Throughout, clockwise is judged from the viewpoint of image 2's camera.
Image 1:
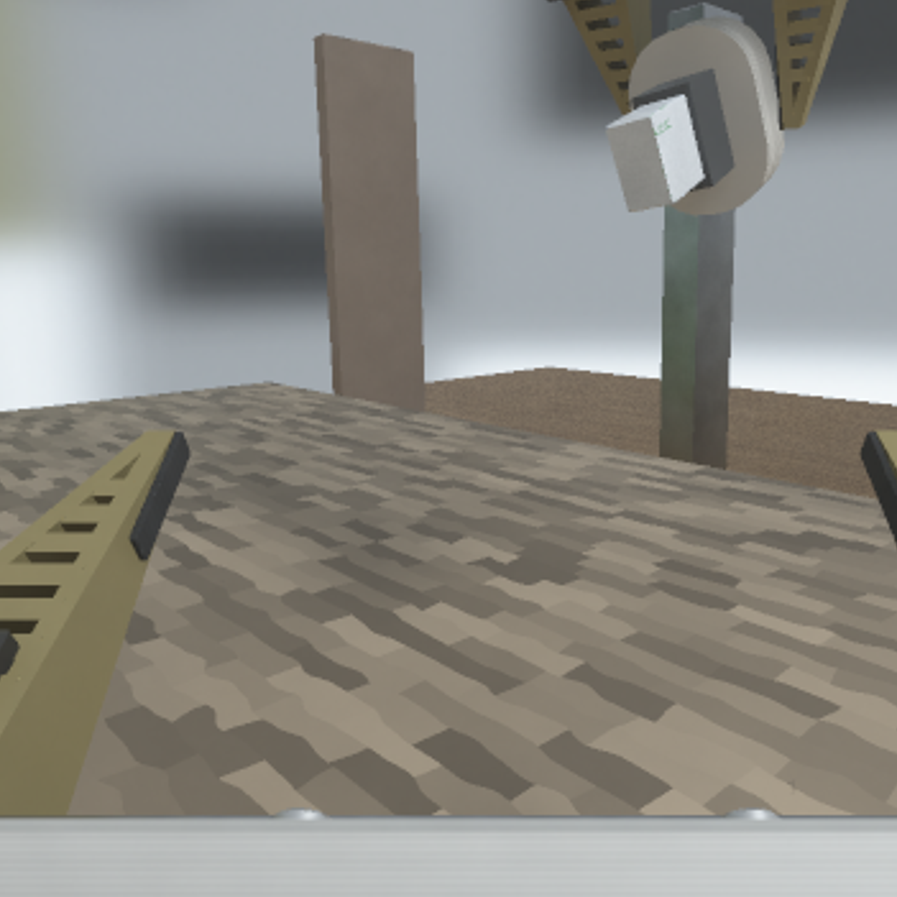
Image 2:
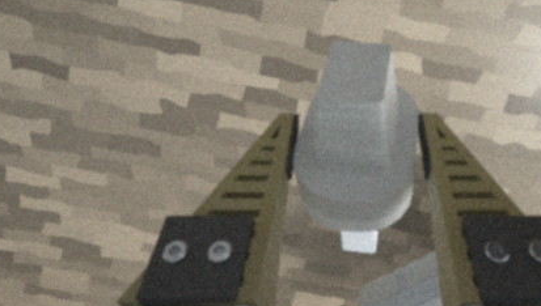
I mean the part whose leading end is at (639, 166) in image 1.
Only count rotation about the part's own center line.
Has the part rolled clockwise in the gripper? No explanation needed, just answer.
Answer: Yes
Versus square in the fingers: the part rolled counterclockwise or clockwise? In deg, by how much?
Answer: 8° clockwise
